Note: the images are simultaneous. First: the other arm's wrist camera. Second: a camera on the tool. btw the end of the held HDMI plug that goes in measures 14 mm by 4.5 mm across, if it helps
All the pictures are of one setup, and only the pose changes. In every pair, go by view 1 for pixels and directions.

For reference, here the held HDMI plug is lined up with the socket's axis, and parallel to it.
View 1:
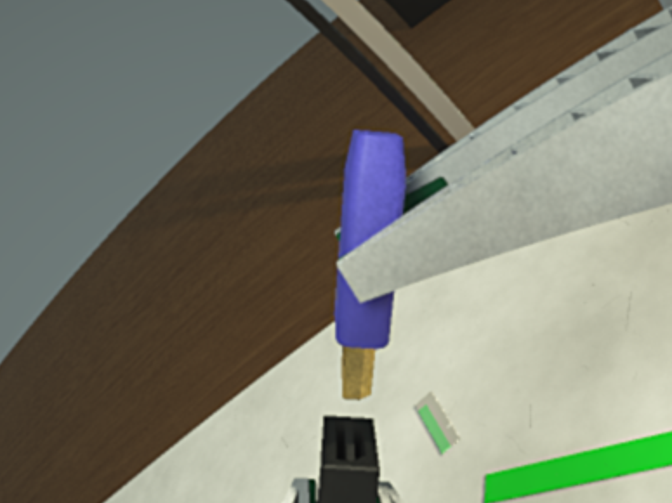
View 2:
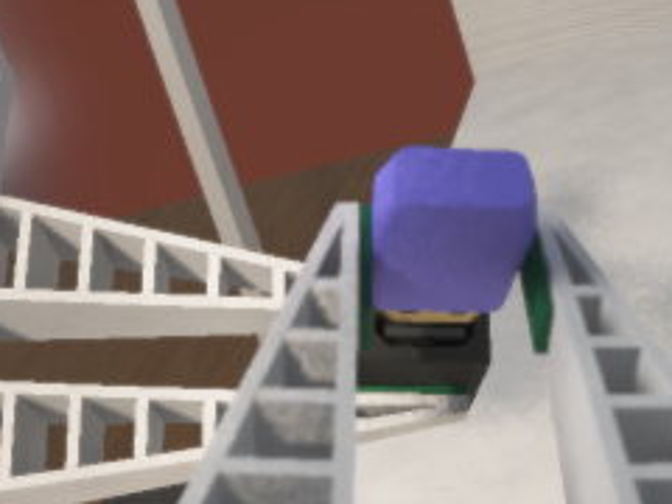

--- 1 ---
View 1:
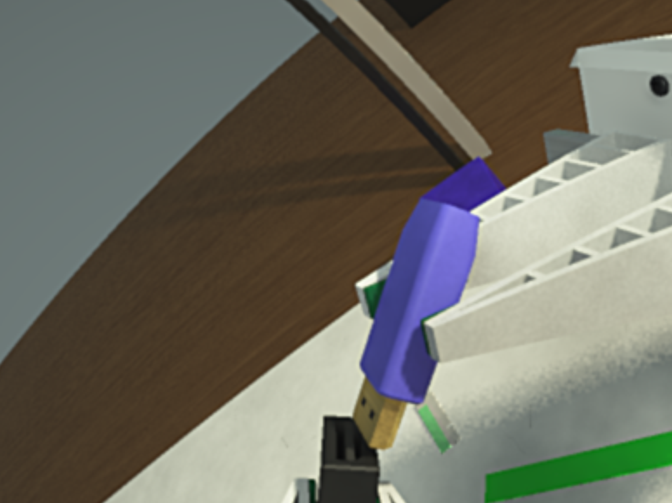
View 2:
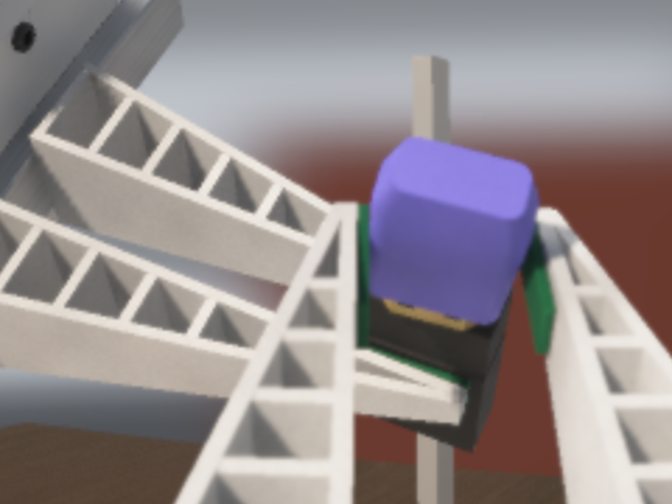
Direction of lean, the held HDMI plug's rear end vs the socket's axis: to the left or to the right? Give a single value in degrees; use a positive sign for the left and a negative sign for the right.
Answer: -12
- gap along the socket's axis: 1.1 mm

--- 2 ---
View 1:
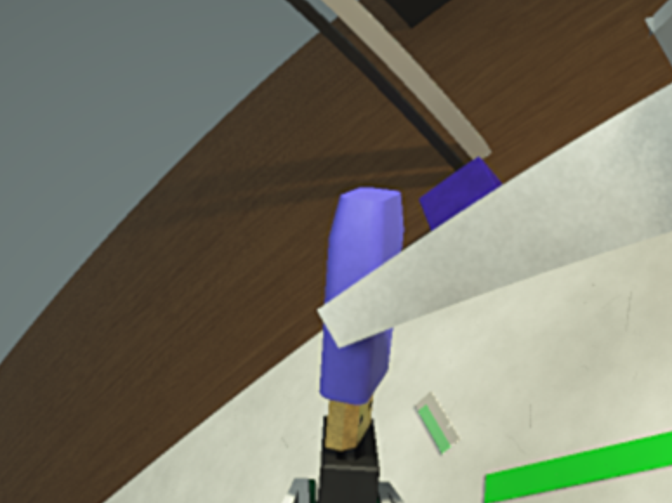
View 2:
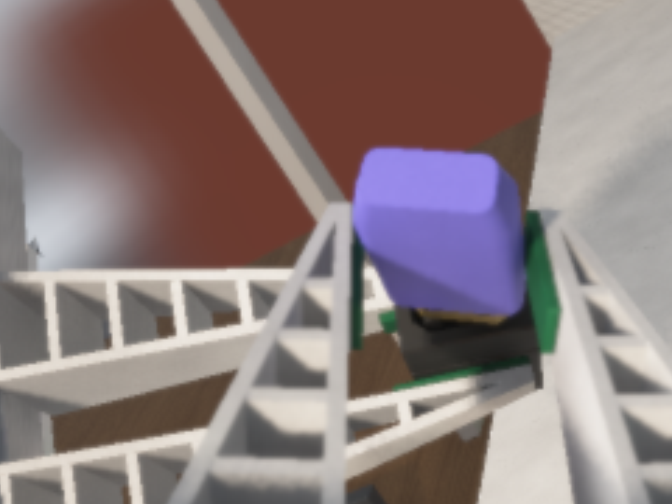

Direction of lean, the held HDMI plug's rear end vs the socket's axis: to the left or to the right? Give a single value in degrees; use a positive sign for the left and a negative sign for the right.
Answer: 0
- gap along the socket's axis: 1.4 mm

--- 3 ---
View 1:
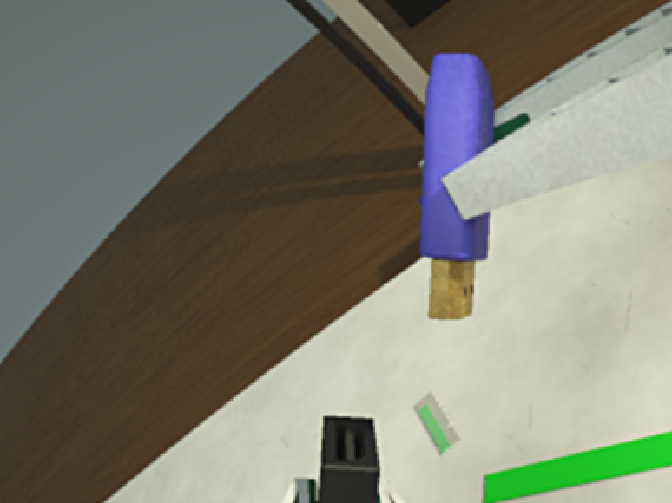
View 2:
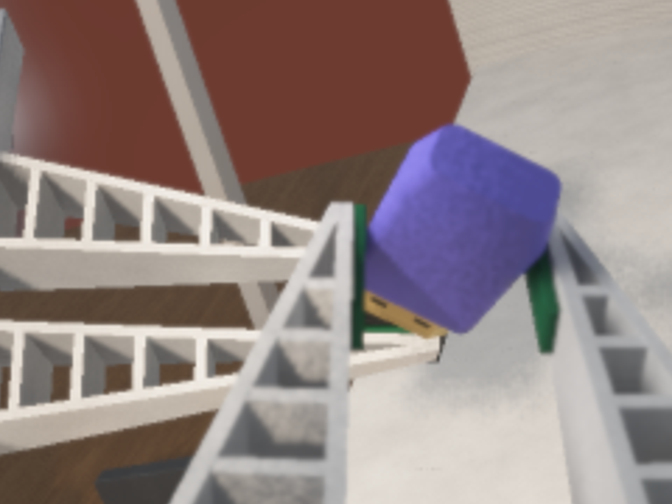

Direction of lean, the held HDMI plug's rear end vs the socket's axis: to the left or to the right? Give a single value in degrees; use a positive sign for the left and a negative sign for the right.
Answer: 4
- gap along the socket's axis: 23.4 mm

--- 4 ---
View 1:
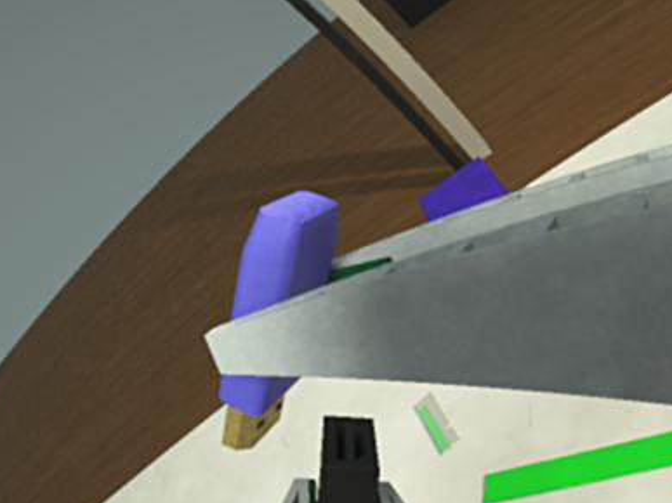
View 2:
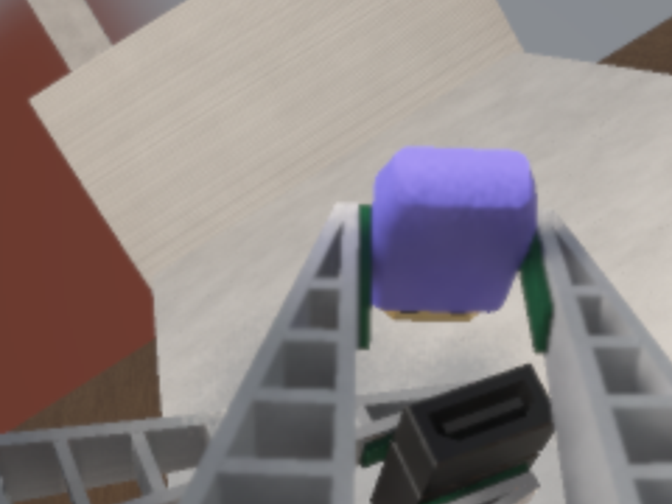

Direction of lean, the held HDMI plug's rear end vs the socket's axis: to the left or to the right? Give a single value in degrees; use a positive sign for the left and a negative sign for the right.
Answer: -9
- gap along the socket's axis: 1.1 mm

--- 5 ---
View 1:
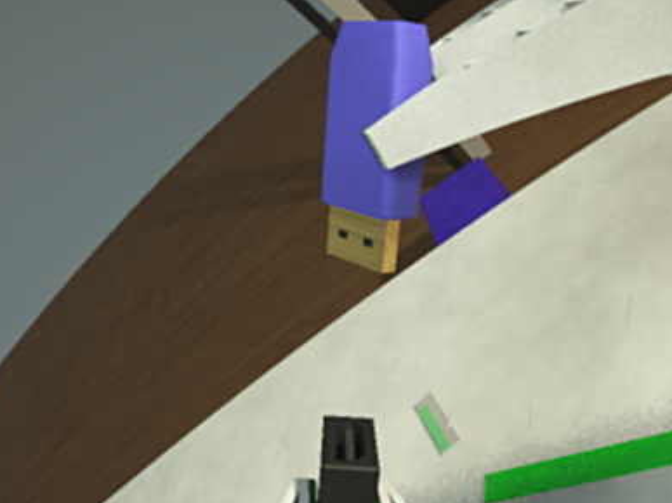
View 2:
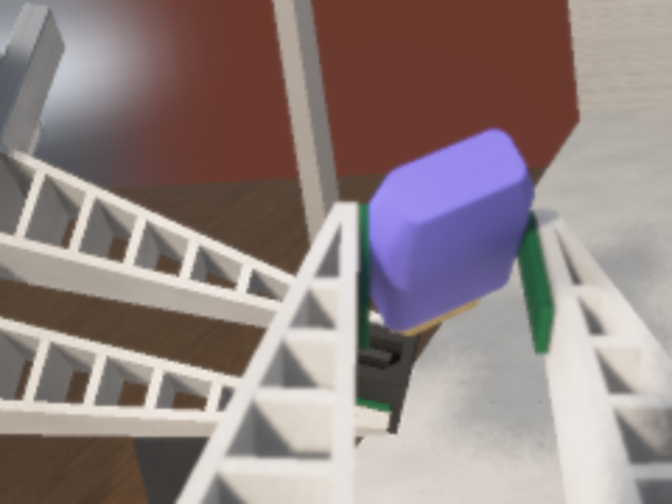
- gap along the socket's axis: 28.2 mm
